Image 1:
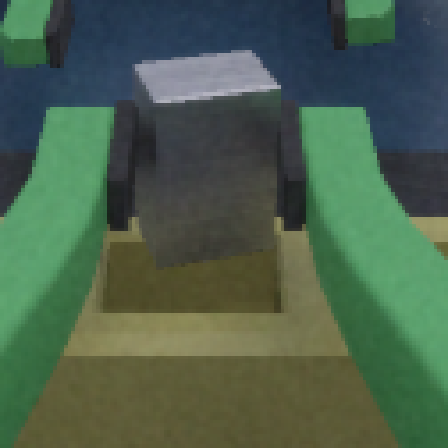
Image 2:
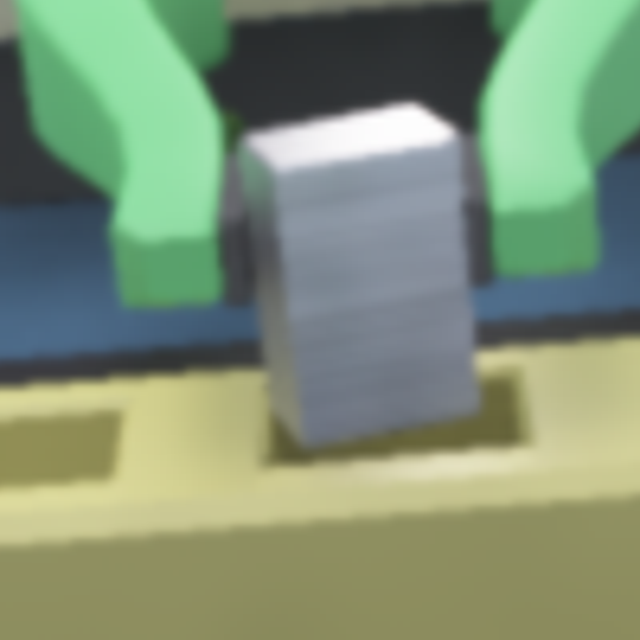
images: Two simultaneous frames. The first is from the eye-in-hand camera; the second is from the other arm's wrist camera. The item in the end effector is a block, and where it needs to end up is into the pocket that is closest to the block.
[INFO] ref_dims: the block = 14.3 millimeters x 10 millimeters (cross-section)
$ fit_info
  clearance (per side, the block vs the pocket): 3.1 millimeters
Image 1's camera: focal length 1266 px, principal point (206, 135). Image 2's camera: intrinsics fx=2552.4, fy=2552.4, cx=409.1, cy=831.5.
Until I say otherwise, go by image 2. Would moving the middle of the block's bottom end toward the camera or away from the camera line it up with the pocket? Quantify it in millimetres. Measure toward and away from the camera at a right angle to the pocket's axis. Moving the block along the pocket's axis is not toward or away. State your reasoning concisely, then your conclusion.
Image 2: leading end at (374, 414), pocket at (393, 415)
Image 1: leading end at (204, 238), pocket at (192, 271)
Let g be the gap along the axis, d the offset away from image 2's camera, and s the offset to the right in image 2
s ≈ -1.5 mm
In image 2 it looks 0.2 mm out along the axis: 0.93 g + 0.38 d = 0.2
In image 1 it looks 4.0 mm out along the axis: 0.85 g - 0.53 d = 4.0
Solving: g = 2.0 mm, d = -4.4 mm
Answer: away, 4.4 mm
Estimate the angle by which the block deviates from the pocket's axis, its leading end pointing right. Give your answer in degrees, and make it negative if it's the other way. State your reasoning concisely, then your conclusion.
Leading end at (374, 414)
20 mm back along its center line: (349, 162)
If it were straight, that would be at (351, 165)
The difference has a component of 2.5 px left
At about 13.32 px/mm, that's 2.5 / 13.32 = 0.2 mm
Its top leans asin(0.2 / 20) = 1° that way, so its leading end points right
Answer: 1
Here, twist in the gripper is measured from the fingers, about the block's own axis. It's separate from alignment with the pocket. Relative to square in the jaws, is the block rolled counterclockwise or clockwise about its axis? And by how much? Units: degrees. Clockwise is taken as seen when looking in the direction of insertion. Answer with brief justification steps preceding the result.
Across its leading end, its midline runs from (287, 431) to (459, 397)
Square in the fingers, that would run from (284, 422) to (464, 406)
So it's rolled about 17° counterclockwise
Answer: counterclockwise, 17°
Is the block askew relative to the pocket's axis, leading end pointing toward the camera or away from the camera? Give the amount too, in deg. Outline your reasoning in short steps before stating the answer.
If it were straight, the block would be seen about 68° from end-on
It's seen about 70° from end-on
Its top leans 70 - 68 = 2° away from the camera, so its leading end points toward the camera
Answer: toward, 2°
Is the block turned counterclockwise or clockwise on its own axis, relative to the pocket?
counterclockwise
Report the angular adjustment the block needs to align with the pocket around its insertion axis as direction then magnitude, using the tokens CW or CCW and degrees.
CW 17
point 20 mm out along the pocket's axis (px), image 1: (191, 117)
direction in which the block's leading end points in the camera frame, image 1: [-0.01, 0.88, 0.48]
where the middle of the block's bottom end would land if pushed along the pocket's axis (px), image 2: (376, 437)
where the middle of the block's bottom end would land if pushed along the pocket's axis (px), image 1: (204, 252)
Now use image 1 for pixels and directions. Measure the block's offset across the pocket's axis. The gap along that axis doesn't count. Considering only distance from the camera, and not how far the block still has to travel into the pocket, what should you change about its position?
Move it closer to the camera
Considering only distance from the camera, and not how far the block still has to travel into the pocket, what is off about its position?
It is too far from the camera
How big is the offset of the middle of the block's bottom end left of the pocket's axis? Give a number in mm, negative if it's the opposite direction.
-1.5
